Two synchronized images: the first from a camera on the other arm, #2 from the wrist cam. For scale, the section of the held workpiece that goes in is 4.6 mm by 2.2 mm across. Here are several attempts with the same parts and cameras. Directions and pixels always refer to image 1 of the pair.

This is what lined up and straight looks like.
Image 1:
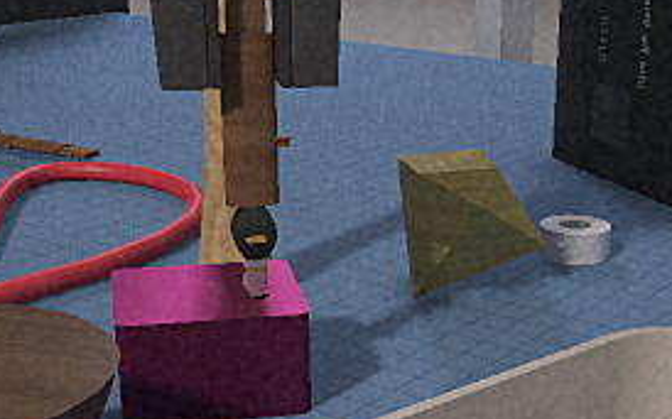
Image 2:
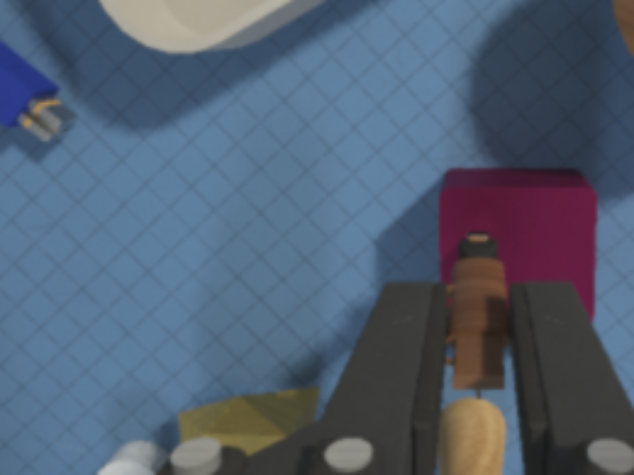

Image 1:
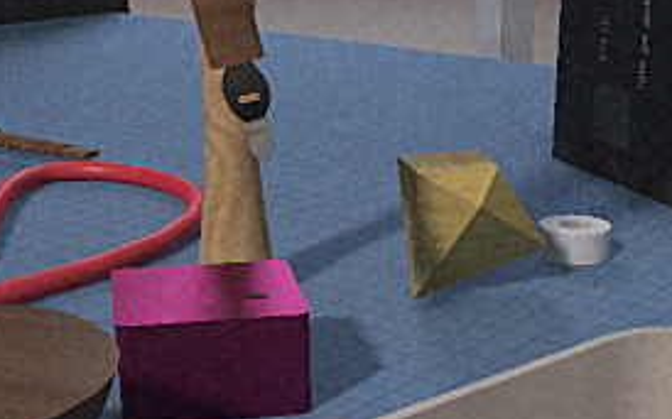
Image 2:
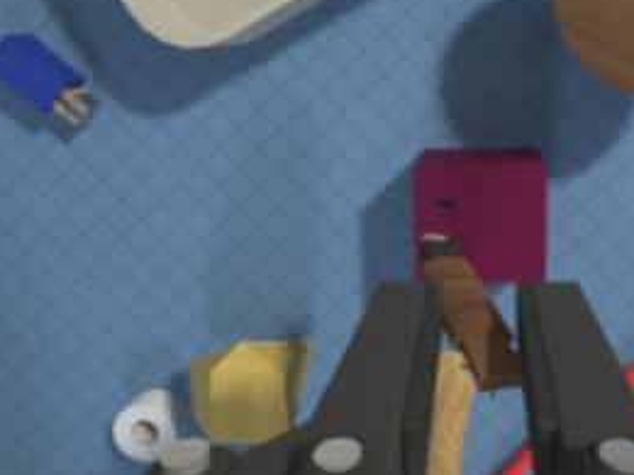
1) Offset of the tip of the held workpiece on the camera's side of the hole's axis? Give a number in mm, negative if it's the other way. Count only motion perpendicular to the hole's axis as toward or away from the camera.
-0.1
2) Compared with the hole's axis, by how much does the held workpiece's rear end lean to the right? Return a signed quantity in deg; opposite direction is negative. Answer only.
-14
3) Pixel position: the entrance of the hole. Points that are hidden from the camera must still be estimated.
(256, 296)
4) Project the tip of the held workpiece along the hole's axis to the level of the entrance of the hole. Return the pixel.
(270, 295)
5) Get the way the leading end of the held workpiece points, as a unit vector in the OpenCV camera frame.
[0.21, 0.88, 0.42]
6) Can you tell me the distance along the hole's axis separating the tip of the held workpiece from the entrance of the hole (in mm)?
28.6

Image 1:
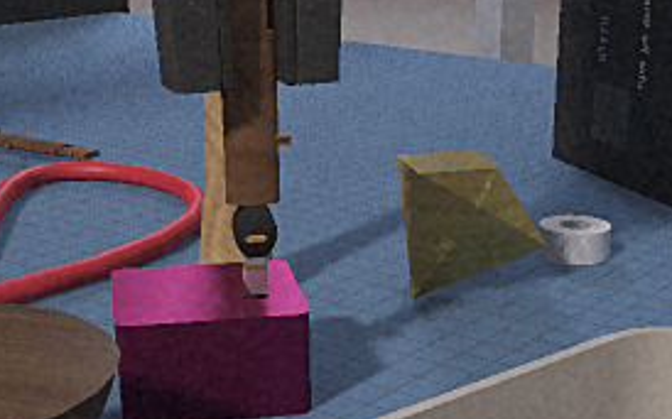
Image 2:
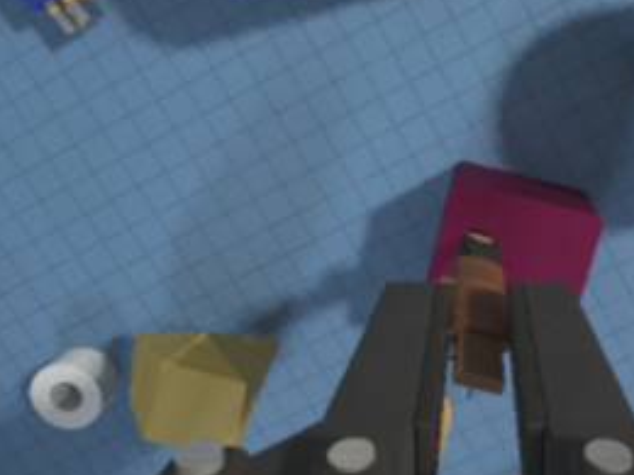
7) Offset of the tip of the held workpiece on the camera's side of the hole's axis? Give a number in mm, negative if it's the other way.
0.0
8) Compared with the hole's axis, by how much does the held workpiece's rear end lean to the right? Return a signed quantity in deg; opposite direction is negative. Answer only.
0
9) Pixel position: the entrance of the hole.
(256, 296)
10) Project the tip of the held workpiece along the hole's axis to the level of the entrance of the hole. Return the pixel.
(256, 296)
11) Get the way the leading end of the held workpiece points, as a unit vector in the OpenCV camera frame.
[-0.03, 0.91, 0.41]
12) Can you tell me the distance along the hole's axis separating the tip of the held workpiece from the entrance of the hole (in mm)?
0.7

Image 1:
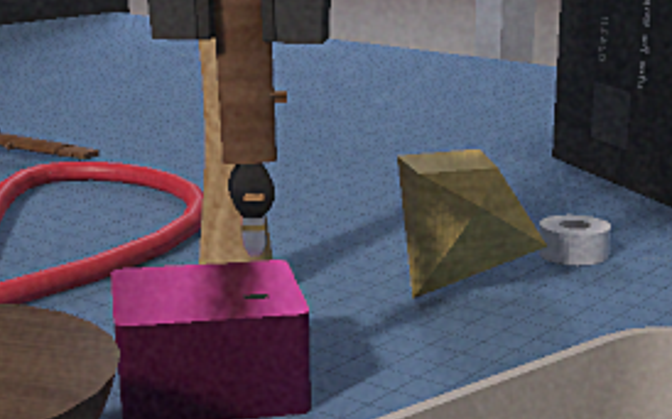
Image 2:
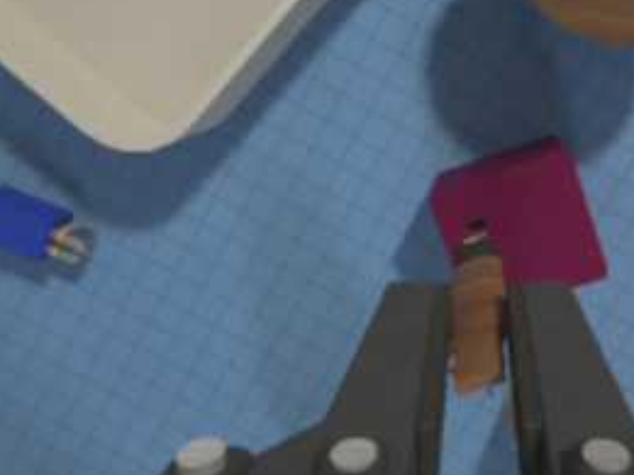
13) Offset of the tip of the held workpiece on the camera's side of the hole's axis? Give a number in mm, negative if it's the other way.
-0.1
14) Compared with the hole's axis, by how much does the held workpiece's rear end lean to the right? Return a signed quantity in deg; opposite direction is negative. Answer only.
-1
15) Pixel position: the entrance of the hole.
(256, 296)
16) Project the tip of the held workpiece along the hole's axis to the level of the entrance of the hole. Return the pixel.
(256, 296)
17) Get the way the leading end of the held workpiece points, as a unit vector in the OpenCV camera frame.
[-0.01, 0.92, 0.39]
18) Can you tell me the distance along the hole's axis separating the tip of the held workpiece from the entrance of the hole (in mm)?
8.8

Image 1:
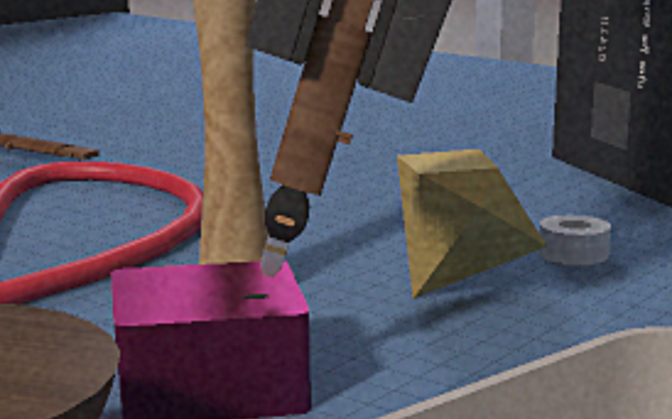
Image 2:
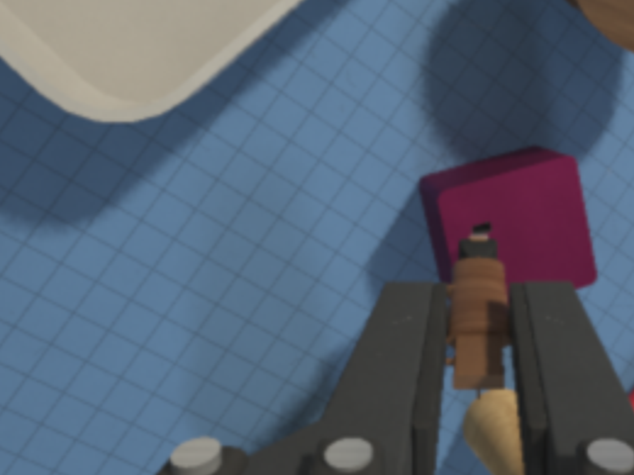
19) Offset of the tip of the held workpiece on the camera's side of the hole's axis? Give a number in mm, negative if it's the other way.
-0.5
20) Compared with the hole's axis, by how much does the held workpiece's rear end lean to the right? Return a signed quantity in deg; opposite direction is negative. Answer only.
+18
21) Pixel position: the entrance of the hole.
(256, 296)
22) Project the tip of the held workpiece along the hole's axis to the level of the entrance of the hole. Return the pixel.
(268, 295)
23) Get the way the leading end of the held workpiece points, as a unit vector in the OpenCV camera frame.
[-0.33, 0.90, 0.30]
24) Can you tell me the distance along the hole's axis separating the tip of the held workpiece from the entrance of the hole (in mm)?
4.3

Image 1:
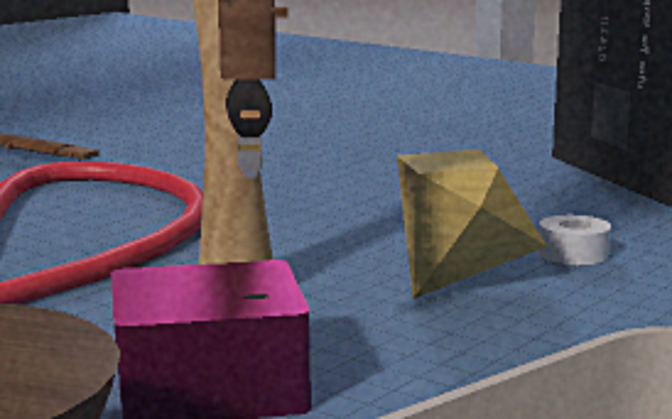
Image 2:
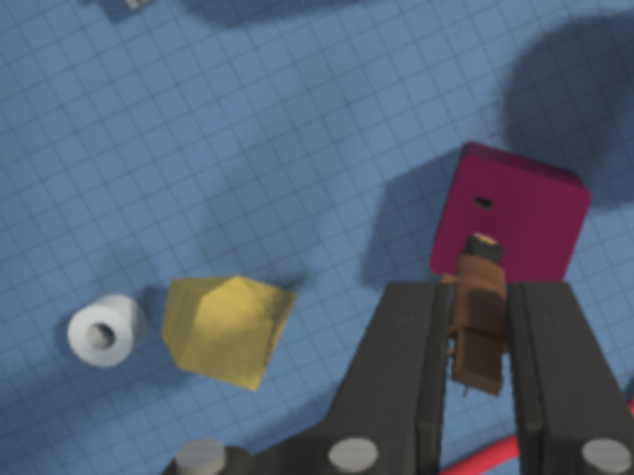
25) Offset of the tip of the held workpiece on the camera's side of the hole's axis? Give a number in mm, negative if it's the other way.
-1.9
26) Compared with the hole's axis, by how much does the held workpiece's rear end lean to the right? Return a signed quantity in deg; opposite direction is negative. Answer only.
+1
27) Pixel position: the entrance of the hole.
(256, 296)
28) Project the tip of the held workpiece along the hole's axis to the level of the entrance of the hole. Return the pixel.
(255, 293)
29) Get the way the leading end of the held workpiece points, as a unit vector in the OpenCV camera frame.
[-0.04, 0.93, 0.38]
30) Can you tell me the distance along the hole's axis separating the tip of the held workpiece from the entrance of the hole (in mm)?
24.7
